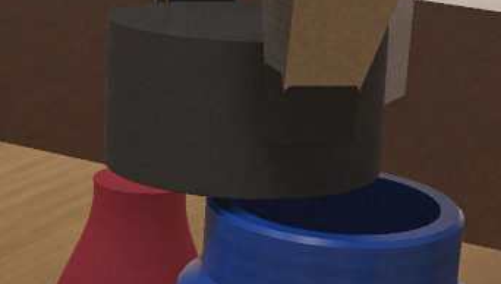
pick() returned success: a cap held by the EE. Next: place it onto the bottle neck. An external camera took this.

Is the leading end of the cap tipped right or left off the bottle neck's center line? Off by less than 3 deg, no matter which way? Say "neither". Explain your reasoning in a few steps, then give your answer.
Leading end at (241, 165)
20 mm back along its center line: (246, 51)
If it were straight, that would be at (249, 53)
The difference has a component of 2.9 px left
At about 5.83 px/mm, that's 2.9 / 5.83 = 0.5 mm
Its rear end leans asin(0.5 / 20) = 1° that way, so its leading end points right
=> neither
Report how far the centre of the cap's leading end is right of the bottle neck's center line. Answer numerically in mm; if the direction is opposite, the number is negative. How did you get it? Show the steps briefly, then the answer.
Leading end at (241, 165), bottle neck at (335, 200)
Gap along the axis ≈ 1.5 mm
Pushed straight on, it lands at (240, 173)
Its miss has a component of 95.8 px left
Scale that way ≈ 5.87 px/mm
Offset = 95.8 / 5.87 = 16.3 mm
=> -16.3
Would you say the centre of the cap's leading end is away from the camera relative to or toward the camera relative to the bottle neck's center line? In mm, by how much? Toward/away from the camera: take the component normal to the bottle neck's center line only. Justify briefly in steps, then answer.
Leading end at (241, 165), bottle neck at (335, 200)
Gap along the axis ≈ 1.5 mm
Pushed straight on, it lands at (240, 173)
Its miss has a component of 19.3 px away from the camera
Scale that way ≈ 1.7 px/mm
Offset = 19.3 / 1.7 = 11.4 mm
=> away, 11.4 mm
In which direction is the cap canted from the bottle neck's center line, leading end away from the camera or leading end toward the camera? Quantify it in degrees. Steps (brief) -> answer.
If it were straight, the cap would be seen about 74° from end-on
It's seen about 77° from end-on
Its rear end leans 77 - 74 = 3° away from the camera, so its leading end points toward the camera
=> toward, 3 deg
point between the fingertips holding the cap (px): (243, 94)
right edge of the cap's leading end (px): (379, 172)
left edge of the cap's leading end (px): (104, 157)
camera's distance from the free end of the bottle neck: 26.4 cm
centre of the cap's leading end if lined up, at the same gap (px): (335, 191)
